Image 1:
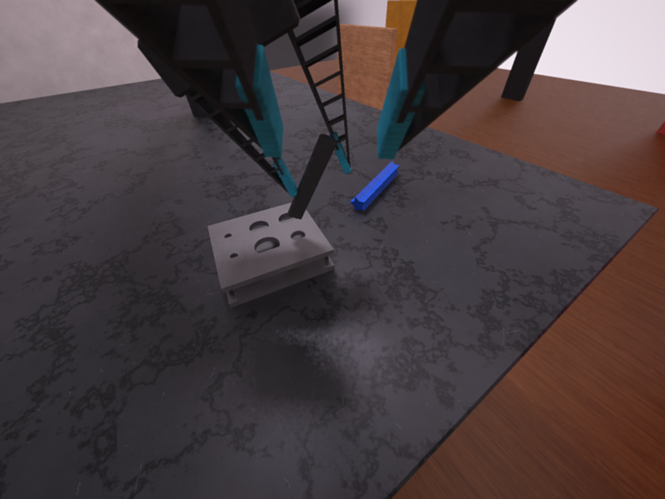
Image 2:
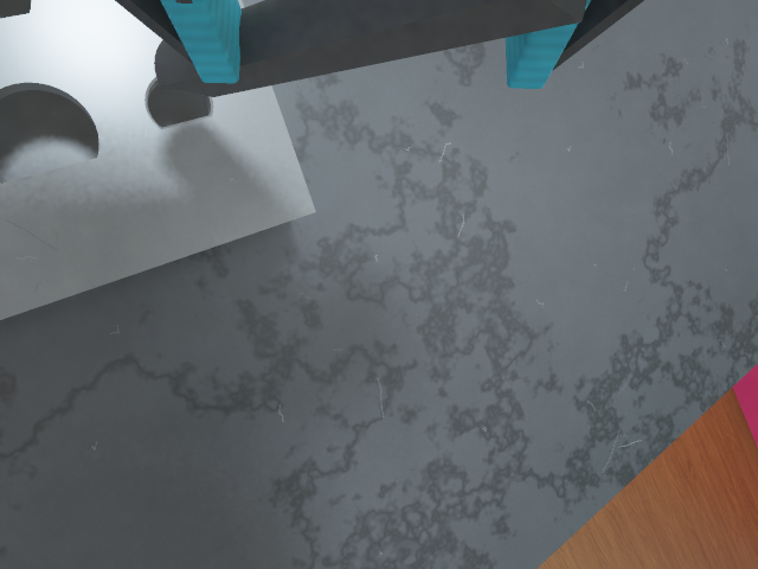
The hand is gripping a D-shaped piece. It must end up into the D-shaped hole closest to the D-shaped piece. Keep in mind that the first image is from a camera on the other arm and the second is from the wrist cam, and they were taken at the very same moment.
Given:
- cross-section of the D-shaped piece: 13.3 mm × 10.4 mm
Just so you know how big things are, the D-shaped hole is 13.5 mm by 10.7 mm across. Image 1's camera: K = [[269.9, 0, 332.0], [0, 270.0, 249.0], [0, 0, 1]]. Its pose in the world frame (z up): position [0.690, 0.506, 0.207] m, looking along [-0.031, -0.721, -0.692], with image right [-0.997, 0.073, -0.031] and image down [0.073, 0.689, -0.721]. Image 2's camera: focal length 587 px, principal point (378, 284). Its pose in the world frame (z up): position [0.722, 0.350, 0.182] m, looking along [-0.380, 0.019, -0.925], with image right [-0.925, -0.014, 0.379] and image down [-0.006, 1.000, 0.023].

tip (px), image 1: (294, 215)
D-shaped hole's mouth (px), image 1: (298, 235)
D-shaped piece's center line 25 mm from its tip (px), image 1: (304, 193)
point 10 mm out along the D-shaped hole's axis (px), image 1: (296, 227)
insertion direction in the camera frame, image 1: [0.03, 0.72, 0.69]
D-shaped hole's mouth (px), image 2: (179, 103)
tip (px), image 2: (188, 71)
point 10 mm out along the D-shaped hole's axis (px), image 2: (183, 91)
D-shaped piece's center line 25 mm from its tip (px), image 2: (270, 48)
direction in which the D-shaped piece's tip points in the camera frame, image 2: [-0.74, -0.10, 0.67]
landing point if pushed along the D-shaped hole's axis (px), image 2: (180, 104)
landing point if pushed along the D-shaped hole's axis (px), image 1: (298, 235)

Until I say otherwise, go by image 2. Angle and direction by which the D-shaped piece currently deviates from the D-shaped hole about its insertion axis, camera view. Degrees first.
19° clockwise

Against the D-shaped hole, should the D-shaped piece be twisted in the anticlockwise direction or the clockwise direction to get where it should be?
anticlockwise

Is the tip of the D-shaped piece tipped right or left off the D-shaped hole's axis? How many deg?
26° left

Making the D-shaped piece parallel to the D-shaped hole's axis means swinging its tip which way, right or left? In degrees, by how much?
26° right
